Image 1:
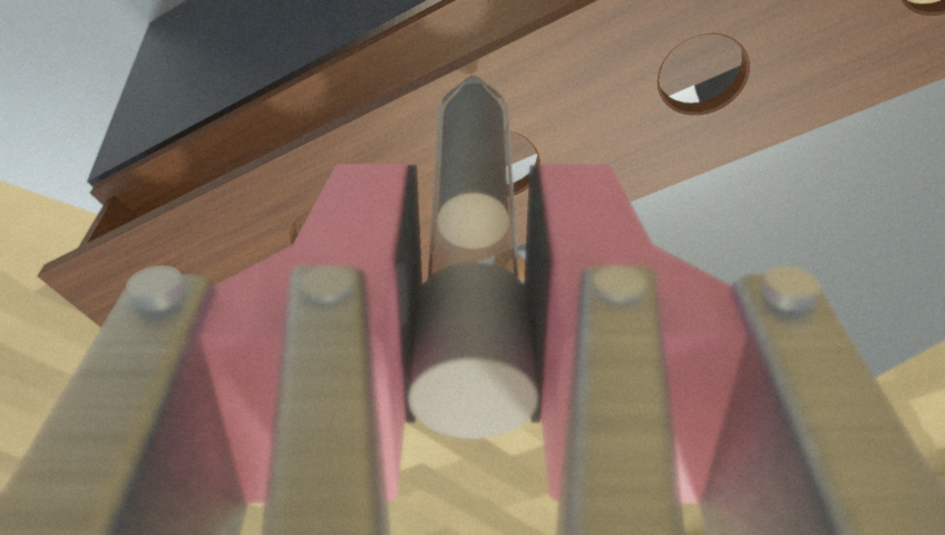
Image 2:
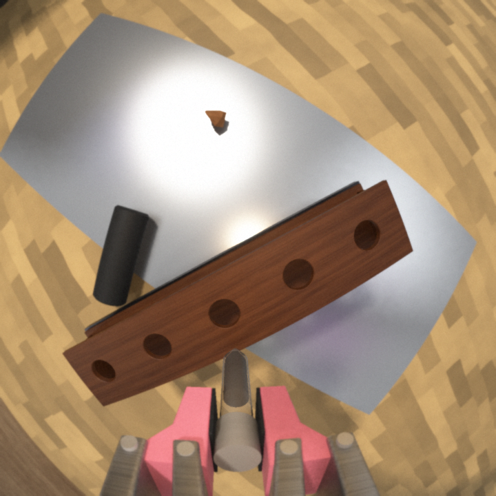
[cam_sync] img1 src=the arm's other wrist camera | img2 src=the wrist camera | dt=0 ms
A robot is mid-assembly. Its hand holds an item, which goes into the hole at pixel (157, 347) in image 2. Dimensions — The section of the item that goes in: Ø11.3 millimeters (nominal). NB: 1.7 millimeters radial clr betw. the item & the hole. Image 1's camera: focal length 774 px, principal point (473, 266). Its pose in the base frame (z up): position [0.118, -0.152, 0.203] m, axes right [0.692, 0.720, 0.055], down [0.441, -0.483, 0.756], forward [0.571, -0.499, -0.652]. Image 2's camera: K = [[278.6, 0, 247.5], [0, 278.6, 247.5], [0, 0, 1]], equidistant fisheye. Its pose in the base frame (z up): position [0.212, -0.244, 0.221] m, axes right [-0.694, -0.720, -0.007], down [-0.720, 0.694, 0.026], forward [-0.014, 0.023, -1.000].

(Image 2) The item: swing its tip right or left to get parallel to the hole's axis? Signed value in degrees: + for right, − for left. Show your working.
Tip at (235, 350)
50 mm back along its center line: (236, 421)
If it were straight, that would be at (238, 422)
The difference has a component of 2.0 px left
At about 2.99 px/mm, that's 2.0 / 2.99 = 0.7 mm
Its back end leans asin(0.7 / 50) = 1° that way, so its tip points right
Final answer: -1
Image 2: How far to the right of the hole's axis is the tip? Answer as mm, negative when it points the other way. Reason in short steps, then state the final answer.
Tip at (235, 350), hole at (157, 347)
Gap along the axis ≈ 2.4 mm
Pushed straight in, it lands at (235, 348)
Its miss has a component of 76.7 px right
Scale that way ≈ 2.02 px/mm
Offset = 76.7 / 2.02 = 38.0 mm
Final answer: 38.0
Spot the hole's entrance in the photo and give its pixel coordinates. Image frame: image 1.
(703, 75)
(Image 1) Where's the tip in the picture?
(473, 82)
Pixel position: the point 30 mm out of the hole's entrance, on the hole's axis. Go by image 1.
(747, 179)
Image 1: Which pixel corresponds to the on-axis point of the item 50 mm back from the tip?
(473, 289)
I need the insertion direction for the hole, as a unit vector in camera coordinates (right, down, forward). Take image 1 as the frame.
[0.01, -0.67, 0.74]
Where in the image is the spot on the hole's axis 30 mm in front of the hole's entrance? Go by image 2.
(140, 380)
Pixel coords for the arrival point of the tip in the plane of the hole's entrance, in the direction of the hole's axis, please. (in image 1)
(473, 75)
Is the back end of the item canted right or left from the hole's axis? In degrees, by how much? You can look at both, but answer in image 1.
right, 1°
